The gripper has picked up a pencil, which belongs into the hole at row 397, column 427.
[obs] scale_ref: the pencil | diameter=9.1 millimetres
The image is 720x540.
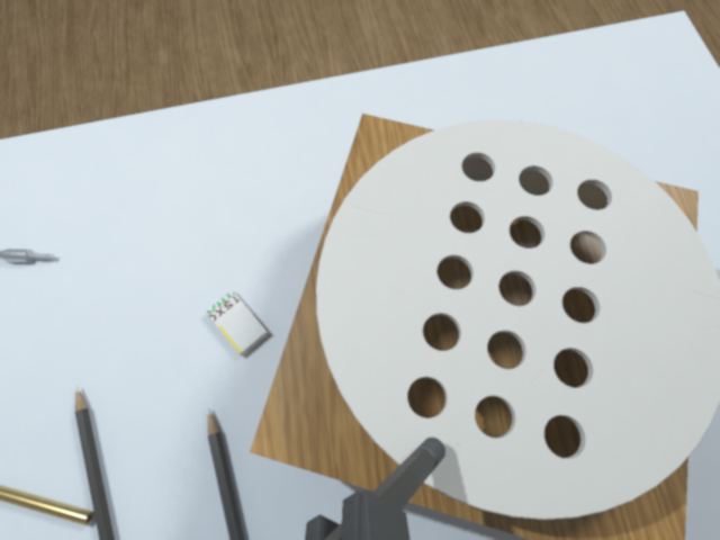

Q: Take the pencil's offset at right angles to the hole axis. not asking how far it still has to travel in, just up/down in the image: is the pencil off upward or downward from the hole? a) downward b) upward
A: a

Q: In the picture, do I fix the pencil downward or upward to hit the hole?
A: Fix it upward in the picture.

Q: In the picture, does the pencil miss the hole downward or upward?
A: It misses downward in the picture.

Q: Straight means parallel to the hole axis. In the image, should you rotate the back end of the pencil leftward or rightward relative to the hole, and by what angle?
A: Rightward, 29°

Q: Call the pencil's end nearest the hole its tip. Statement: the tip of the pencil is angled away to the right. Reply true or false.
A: true

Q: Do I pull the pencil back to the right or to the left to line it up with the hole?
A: left

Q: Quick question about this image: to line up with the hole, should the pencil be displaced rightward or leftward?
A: It should be displaced leftward.

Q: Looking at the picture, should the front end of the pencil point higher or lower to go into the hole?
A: lower

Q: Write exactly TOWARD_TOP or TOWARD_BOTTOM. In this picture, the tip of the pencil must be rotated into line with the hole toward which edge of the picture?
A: TOWARD_BOTTOM
